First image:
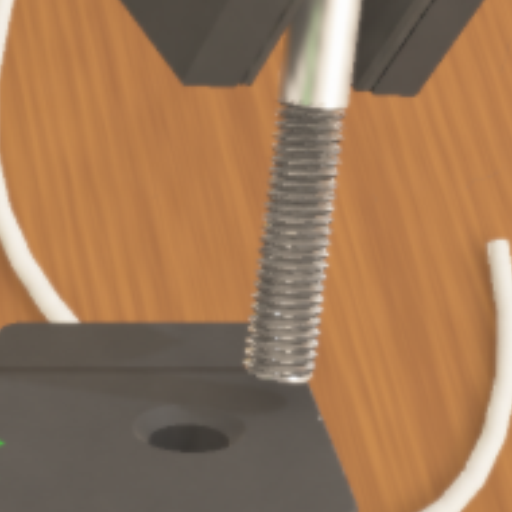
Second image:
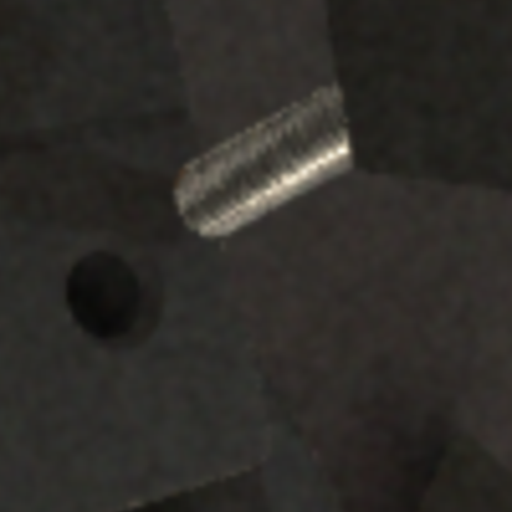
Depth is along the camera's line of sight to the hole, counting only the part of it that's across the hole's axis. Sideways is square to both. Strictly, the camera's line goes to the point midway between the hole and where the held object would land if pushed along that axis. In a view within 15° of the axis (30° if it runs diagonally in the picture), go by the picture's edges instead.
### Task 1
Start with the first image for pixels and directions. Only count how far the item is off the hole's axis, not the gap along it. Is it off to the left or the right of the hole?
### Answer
right

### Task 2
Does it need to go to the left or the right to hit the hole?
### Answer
left

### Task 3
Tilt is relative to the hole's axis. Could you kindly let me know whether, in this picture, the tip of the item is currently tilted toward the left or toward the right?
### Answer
The tip is tilted toward the left.

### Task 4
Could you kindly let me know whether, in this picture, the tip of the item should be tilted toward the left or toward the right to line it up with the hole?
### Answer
The tip should be tilted toward the right.

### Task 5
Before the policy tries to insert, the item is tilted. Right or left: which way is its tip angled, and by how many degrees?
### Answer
Left, 5 degrees

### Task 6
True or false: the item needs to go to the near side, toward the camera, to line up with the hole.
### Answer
True

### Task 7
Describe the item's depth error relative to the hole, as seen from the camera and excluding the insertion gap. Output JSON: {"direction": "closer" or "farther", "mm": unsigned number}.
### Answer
{"direction": "farther", "mm": 6}

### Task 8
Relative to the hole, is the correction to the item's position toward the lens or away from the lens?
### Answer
Toward the lens

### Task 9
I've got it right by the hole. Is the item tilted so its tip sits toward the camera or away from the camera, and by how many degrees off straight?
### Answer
Tip toward the camera, 5°

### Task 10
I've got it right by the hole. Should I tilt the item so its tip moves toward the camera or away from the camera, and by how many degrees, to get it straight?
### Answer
Tip away from the camera, 5°
